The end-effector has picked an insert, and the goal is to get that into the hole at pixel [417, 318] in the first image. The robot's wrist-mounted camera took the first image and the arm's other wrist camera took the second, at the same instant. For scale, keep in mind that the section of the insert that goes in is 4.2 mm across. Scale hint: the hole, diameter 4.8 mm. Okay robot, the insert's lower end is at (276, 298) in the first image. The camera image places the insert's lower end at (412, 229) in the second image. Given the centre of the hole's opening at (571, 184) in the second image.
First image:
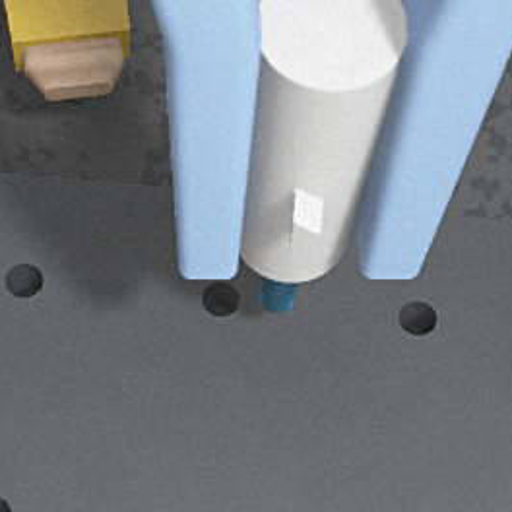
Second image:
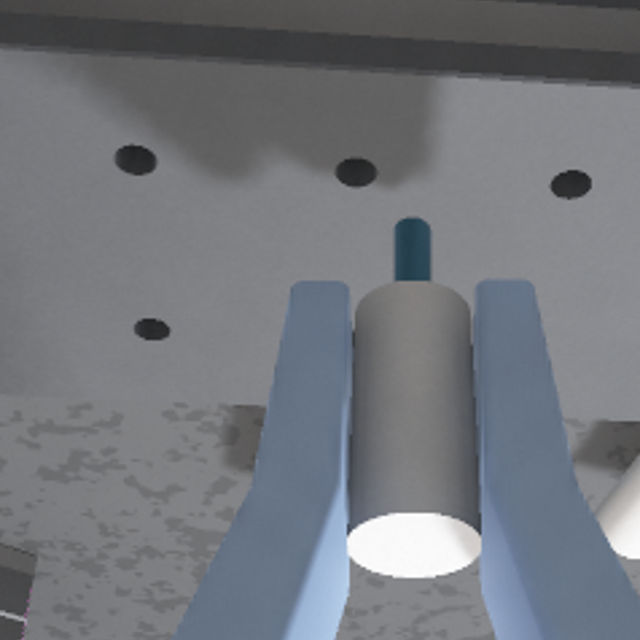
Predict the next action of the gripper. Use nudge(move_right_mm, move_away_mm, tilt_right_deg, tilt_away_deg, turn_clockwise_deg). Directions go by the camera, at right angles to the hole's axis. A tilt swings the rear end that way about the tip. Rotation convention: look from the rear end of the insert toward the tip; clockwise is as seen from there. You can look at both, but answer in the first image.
nudge(16.8, 6.7, 1, 0, 0)
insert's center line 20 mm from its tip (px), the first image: (300, 182)
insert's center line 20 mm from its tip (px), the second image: (413, 377)
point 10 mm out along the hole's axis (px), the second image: (579, 252)
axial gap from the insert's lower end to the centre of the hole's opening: 5.5 mm
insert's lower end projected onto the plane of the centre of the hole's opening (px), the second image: (411, 192)
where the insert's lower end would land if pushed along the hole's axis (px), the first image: (271, 324)
